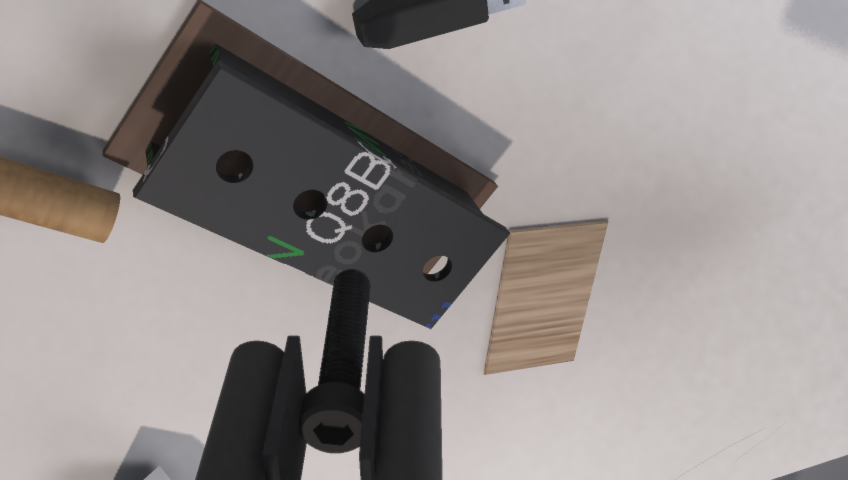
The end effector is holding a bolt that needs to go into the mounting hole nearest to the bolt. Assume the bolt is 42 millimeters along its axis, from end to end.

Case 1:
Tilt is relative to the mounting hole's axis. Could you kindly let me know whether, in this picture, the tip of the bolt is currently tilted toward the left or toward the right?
The tip is tilted toward the right.
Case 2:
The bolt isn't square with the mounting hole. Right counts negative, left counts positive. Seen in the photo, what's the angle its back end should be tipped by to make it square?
-18°
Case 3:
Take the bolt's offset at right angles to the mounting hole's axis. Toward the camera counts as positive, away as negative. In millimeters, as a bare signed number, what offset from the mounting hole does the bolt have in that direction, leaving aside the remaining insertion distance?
5.3
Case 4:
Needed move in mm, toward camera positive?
-5.3 mm
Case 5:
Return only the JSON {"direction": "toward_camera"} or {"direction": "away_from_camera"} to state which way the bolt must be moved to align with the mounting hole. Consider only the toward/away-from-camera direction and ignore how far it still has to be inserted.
{"direction": "away_from_camera"}
